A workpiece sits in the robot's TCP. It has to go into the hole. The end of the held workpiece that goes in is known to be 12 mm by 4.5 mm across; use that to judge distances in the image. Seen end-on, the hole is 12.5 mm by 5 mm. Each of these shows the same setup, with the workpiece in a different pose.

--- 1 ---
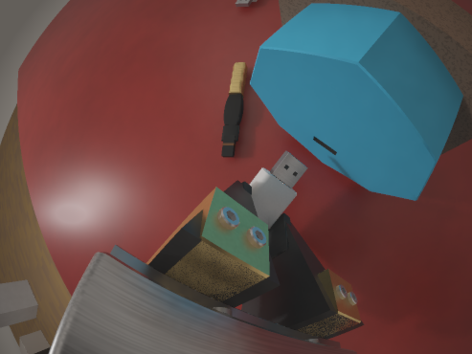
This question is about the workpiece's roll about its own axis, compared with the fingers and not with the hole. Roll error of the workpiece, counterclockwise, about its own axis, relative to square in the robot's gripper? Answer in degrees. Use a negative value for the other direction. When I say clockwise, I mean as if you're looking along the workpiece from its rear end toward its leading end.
-1

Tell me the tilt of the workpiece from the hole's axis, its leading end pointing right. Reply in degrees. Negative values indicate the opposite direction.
1

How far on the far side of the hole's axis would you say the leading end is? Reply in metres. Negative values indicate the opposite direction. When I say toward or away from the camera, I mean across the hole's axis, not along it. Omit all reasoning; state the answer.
0.0022

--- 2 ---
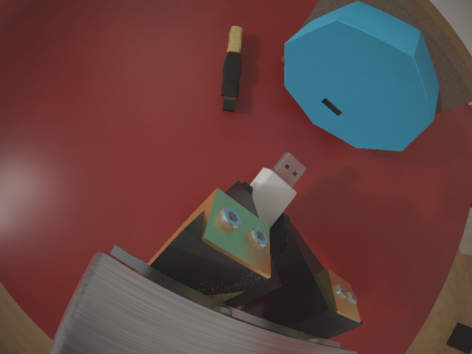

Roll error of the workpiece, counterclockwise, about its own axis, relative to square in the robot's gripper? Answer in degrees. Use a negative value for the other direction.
1

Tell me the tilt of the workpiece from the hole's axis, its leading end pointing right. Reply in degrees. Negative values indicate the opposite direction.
5

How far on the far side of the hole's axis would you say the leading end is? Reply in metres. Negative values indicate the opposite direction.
-0.0001

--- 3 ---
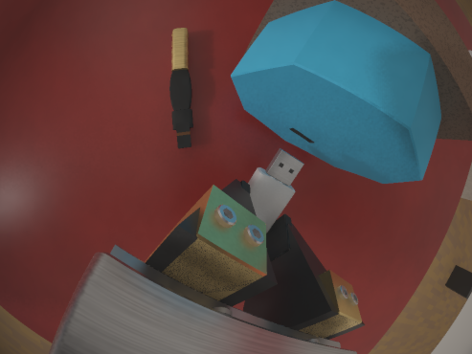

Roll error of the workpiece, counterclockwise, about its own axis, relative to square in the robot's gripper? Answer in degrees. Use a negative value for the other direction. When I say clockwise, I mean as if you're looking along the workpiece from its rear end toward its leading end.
2

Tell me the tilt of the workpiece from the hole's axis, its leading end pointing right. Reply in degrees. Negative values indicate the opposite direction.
5

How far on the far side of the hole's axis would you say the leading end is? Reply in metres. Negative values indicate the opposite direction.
-0.0030

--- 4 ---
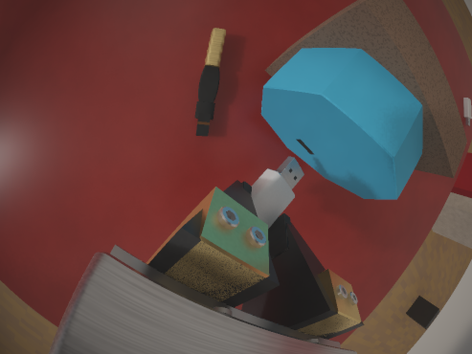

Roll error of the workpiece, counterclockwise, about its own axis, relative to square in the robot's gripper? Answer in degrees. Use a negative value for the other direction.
-15

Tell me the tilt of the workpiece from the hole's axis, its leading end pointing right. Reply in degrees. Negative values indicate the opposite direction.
3

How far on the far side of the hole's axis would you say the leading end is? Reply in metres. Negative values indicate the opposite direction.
-0.0068

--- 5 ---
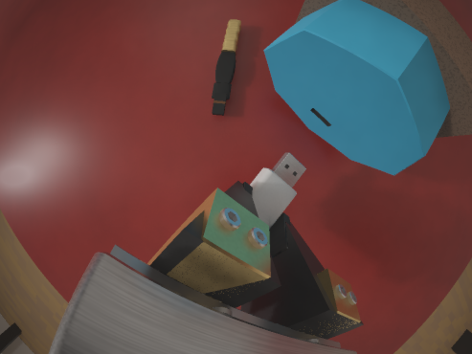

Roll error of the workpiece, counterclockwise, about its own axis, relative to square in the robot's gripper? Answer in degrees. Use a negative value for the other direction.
3

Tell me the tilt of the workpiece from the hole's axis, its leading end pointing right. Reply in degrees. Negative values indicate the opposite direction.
-2

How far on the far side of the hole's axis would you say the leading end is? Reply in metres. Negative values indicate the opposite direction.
-0.0003

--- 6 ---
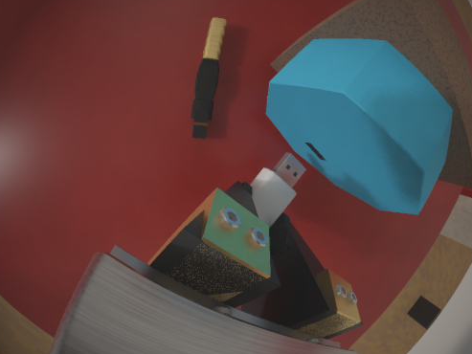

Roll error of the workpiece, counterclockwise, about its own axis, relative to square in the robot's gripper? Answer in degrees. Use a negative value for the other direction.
-6

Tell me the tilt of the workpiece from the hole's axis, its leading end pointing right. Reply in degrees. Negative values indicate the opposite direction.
0

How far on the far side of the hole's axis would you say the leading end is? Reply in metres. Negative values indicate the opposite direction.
0.0005

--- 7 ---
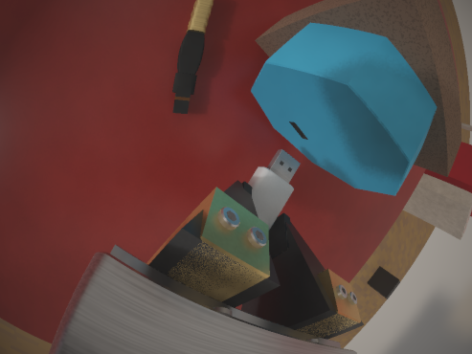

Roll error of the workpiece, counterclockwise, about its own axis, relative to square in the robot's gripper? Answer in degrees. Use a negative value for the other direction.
0

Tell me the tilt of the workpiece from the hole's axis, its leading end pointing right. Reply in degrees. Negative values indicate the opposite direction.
-6

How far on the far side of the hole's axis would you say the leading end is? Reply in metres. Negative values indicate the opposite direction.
0.0009
